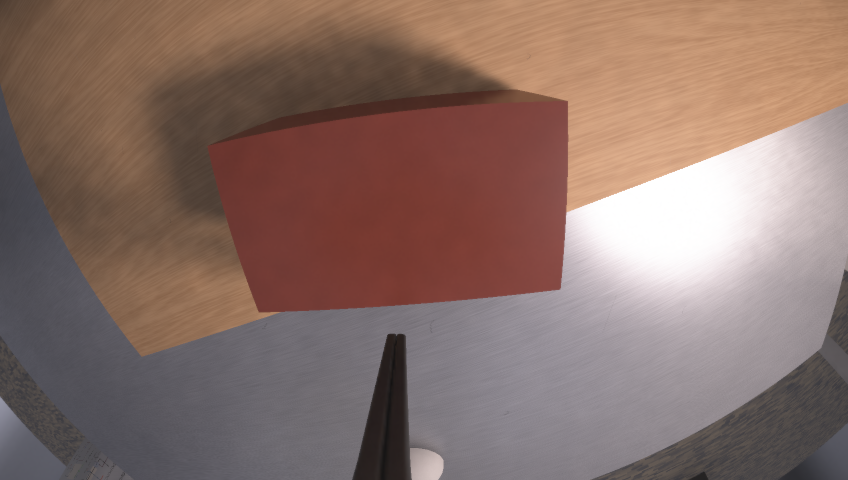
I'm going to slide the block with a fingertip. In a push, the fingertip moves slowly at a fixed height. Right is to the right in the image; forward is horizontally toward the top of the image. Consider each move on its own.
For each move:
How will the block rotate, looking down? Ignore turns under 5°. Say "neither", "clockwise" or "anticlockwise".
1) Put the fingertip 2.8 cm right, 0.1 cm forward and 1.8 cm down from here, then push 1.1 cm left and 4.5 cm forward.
anticlockwise
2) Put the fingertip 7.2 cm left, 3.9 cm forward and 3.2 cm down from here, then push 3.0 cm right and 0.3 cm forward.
neither
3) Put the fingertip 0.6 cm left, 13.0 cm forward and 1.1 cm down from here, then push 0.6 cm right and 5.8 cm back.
neither
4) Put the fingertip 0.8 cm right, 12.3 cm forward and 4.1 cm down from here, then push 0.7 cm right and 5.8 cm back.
clockwise
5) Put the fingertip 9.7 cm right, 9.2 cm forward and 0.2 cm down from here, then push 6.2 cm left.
anticlockwise
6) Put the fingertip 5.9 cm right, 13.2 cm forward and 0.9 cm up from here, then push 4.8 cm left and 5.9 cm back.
clockwise
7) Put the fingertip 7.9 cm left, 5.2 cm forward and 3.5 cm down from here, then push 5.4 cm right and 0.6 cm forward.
neither
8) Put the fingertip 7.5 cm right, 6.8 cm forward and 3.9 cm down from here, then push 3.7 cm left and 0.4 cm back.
neither
